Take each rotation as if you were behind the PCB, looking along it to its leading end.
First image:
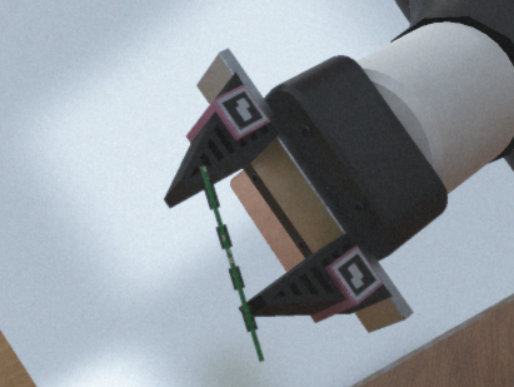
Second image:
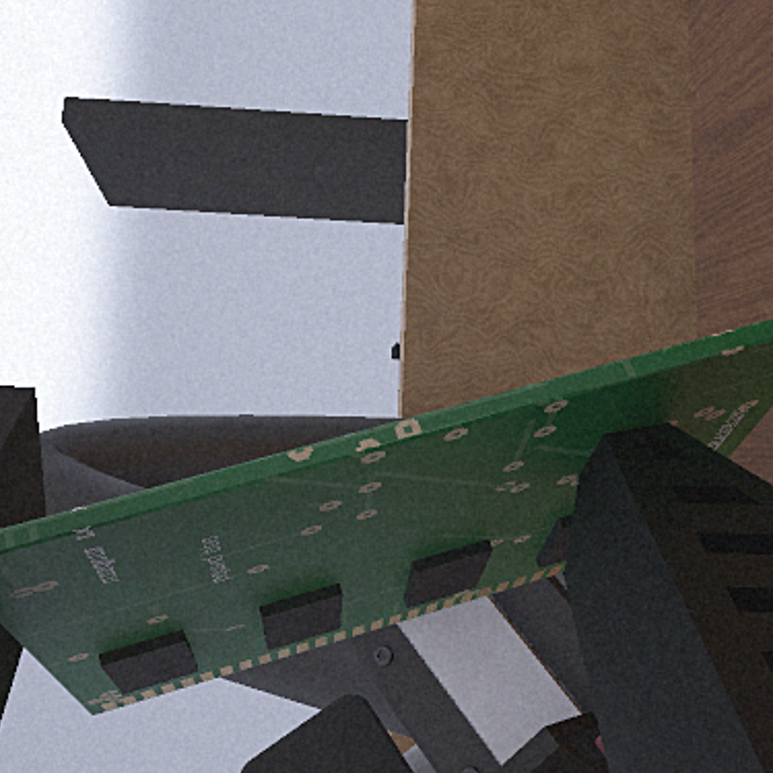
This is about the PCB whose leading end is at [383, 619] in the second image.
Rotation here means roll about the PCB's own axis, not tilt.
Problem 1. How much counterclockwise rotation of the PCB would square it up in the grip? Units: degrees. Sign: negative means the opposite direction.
-18
